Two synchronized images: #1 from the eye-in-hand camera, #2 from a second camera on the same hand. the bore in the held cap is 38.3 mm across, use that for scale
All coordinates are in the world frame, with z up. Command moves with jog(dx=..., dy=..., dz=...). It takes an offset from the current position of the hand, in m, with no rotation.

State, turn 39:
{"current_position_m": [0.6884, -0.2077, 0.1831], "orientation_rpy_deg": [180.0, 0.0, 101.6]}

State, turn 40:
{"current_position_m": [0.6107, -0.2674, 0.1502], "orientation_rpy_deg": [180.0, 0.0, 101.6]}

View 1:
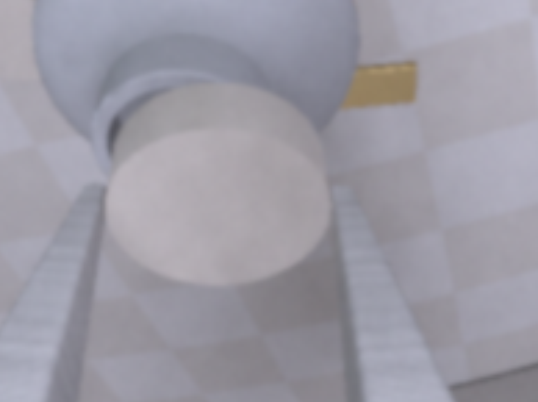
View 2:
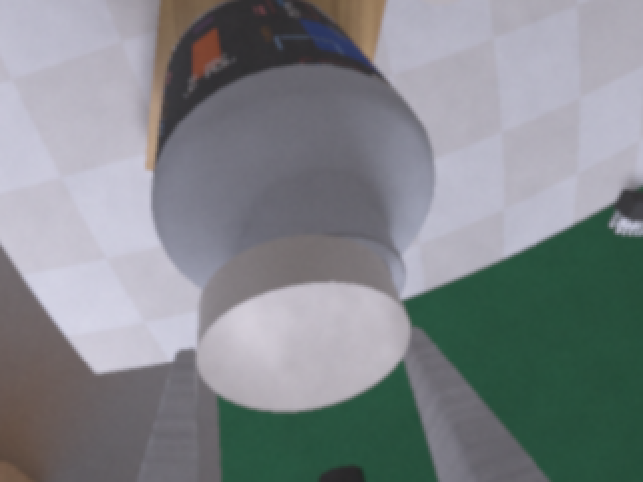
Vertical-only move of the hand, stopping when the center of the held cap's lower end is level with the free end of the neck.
jog(dx=0.0000, dy=0.0000, dz=-0.0034)

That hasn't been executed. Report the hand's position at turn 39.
[0.6884, -0.2077, 0.1831]

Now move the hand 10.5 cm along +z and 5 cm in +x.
jog(dx=0.0500, dy=0.0000, dz=0.1050)

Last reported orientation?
[180.0, 0.0, 101.6]
